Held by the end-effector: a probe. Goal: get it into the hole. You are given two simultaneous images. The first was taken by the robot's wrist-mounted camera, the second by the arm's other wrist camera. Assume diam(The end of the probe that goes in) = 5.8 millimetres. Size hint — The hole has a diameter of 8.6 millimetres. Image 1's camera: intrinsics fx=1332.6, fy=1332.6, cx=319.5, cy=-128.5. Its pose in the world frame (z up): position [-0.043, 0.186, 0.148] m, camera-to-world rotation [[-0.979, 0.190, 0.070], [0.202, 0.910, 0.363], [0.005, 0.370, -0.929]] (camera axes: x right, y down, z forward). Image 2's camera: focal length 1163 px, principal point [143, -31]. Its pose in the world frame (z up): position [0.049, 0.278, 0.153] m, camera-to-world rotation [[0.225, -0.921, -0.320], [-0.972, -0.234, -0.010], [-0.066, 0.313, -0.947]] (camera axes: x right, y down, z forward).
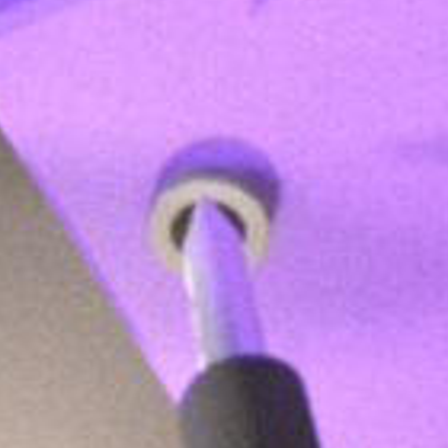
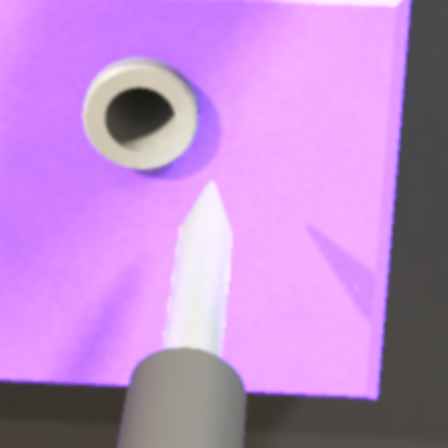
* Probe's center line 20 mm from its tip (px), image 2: [196, 311]

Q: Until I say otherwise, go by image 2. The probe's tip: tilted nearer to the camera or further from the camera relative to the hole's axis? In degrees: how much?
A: 10.3 degrees nearer

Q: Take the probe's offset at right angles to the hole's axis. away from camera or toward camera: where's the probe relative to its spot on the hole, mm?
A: away from camera, 3.8 mm

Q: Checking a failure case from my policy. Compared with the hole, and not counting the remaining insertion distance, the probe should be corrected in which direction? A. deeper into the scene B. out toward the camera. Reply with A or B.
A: B
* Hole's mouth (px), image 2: [140, 119]
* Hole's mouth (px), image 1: [208, 232]

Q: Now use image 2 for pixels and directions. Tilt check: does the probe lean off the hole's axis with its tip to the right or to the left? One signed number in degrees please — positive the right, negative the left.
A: 2.9

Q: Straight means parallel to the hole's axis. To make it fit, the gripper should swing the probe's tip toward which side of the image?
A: Left
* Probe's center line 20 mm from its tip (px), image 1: [227, 326]
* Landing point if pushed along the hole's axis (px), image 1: [208, 157]
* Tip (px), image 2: [211, 184]
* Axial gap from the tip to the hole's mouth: 7.4 mm
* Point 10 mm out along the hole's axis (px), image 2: [134, 158]
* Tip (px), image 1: [203, 197]
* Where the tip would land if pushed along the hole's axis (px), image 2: [212, 154]
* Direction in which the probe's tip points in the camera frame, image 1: [-0.19, -0.35, 0.92]

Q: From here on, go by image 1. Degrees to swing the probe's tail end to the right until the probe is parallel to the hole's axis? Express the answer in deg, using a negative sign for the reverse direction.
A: -10.4

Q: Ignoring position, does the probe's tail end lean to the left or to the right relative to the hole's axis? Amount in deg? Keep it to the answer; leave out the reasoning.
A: 10.4 degrees right
